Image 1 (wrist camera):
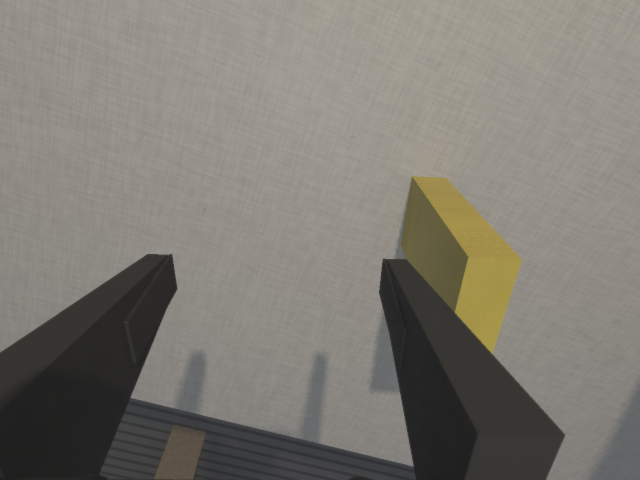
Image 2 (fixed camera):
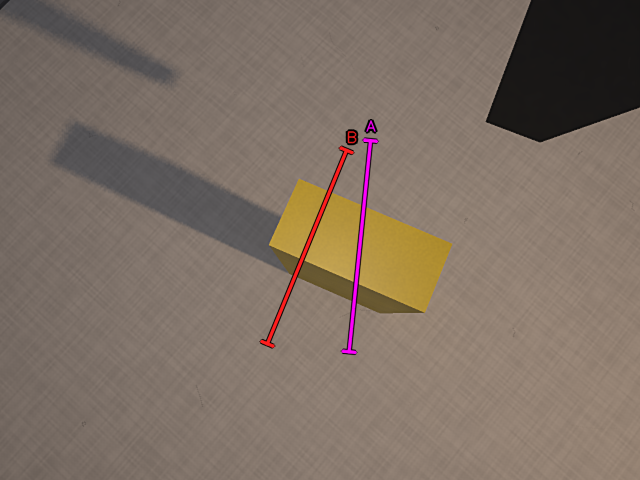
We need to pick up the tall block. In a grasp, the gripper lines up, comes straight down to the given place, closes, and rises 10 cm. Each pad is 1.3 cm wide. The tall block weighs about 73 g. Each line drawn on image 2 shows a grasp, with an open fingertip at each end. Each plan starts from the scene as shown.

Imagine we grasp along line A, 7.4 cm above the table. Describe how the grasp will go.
It's held firmly, and lifts cleanly.

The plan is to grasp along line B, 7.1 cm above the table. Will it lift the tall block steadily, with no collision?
Yes
